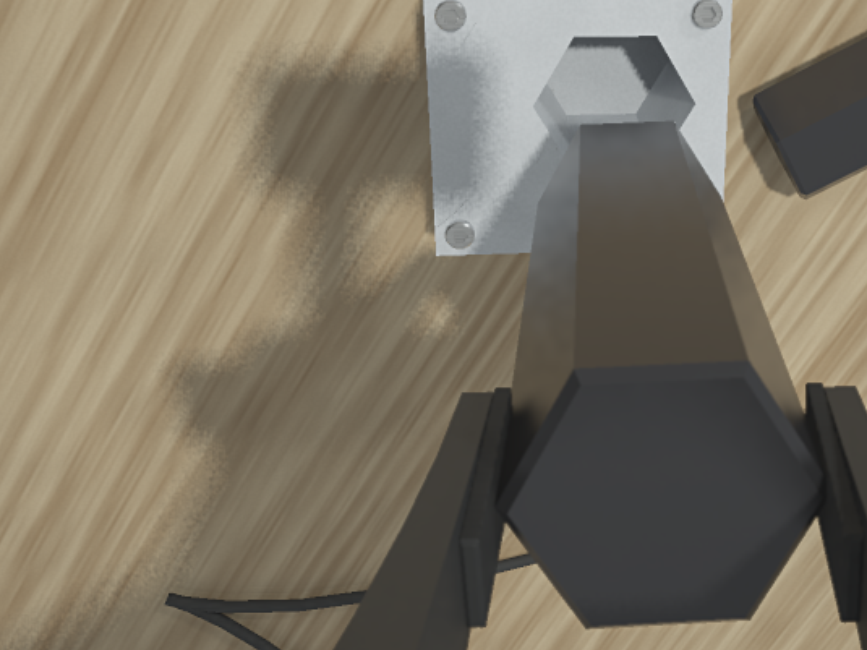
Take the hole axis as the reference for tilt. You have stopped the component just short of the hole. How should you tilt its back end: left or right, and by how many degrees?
Right, 2°

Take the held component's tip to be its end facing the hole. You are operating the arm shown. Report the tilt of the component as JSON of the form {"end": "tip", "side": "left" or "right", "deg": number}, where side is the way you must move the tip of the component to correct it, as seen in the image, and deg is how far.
{"end": "tip", "side": "left", "deg": 2}

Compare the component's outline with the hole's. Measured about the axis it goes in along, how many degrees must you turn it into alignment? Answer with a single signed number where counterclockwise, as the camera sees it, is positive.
-2 degrees

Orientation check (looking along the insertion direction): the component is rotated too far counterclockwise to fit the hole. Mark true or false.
True

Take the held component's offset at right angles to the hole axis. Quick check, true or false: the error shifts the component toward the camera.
False

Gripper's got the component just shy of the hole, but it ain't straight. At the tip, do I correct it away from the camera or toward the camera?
Toward

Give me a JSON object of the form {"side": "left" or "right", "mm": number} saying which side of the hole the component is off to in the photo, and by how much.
{"side": "left", "mm": 2}

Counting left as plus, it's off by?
2 mm

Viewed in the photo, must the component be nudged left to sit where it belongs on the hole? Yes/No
No
